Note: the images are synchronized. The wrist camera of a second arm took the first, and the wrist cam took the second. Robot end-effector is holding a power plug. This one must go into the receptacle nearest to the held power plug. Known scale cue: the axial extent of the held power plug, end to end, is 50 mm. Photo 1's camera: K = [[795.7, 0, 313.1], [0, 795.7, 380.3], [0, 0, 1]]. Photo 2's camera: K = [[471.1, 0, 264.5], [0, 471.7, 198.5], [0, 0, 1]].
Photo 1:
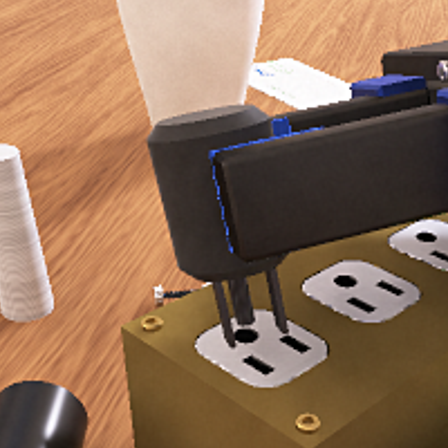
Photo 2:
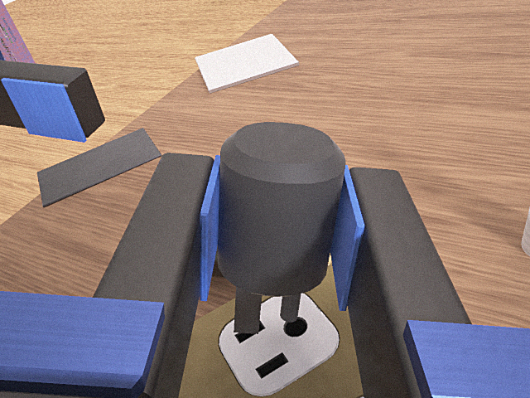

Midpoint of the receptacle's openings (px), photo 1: (262, 345)
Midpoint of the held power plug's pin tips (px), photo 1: (251, 330)
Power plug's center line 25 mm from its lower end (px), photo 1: (230, 229)
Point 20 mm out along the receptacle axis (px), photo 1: (263, 275)
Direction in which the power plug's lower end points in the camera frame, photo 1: [0.17, 0.89, 0.42]
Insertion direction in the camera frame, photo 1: [-0.05, 0.79, 0.61]
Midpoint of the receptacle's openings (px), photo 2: (277, 337)
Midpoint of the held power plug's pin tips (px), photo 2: (266, 315)
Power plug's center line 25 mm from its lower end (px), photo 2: (274, 238)
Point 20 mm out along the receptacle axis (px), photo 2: (261, 289)
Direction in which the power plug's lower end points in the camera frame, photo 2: [-0.07, 0.86, 0.51]
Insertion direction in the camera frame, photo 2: [0.21, 0.77, 0.61]
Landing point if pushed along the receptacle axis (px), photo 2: (271, 329)
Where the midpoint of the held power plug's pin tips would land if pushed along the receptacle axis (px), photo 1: (251, 350)
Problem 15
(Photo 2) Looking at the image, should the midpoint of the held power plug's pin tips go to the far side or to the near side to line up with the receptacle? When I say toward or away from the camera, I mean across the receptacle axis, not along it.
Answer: Near side
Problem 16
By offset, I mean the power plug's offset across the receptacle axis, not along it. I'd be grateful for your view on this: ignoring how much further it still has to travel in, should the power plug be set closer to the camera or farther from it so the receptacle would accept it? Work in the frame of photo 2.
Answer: closer
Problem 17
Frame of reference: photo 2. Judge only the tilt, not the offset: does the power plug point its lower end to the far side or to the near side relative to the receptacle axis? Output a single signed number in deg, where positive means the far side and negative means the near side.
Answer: -3
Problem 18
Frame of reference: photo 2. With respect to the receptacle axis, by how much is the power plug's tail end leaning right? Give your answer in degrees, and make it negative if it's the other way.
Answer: +18
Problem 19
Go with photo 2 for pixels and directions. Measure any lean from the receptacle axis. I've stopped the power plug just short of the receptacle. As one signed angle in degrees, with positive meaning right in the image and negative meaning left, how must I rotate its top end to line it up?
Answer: -18°
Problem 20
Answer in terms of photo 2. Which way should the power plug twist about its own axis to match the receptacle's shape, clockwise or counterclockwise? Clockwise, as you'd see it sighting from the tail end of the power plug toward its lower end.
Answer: Counterclockwise
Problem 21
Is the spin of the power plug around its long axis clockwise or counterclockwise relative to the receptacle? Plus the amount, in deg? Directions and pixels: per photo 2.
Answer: 29° clockwise
